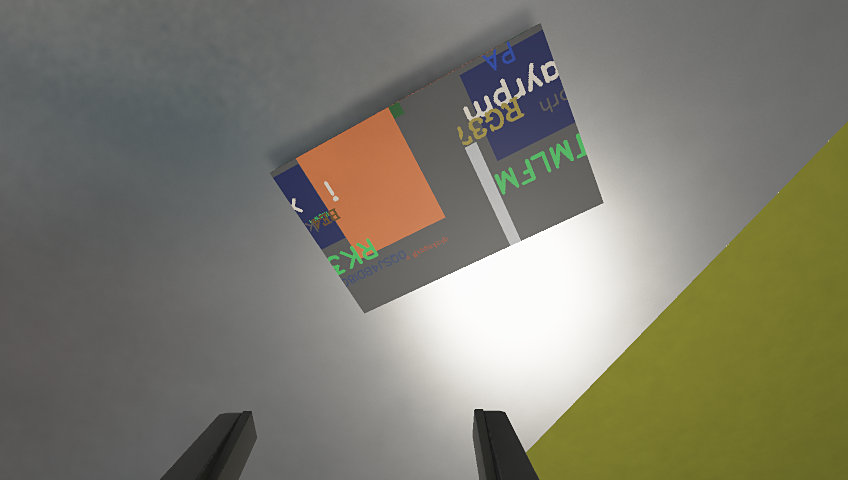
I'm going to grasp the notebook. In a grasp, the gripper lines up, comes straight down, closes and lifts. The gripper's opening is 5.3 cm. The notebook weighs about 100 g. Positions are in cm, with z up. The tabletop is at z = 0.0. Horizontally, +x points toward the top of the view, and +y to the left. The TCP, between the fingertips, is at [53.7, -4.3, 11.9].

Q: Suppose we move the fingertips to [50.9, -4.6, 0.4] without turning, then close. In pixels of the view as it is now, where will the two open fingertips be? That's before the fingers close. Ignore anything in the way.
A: [349, 290] and [447, 290]

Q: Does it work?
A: No.
